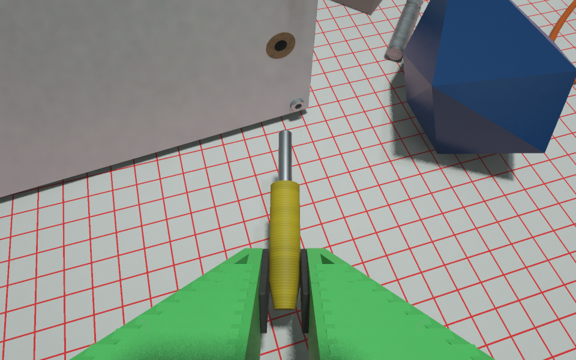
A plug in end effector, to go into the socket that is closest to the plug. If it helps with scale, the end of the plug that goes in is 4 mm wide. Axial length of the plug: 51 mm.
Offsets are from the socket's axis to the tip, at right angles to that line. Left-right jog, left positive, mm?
-10.8 mm
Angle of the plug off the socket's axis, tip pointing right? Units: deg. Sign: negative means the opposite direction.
22
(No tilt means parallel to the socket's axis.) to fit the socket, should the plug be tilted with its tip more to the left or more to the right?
left
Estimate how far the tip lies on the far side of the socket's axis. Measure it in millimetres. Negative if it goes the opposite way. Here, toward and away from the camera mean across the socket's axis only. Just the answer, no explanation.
7.7
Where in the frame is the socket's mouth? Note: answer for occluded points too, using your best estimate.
(280, 45)
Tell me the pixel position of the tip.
(285, 132)
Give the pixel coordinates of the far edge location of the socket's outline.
(282, 50)
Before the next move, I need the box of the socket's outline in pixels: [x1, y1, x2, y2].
[274, 40, 287, 51]
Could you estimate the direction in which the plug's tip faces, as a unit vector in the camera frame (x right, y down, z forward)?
[0.00, -0.91, 0.41]
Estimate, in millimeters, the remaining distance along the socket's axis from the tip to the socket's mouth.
24.5 mm
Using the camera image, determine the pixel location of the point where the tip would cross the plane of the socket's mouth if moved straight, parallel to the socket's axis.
(259, 77)
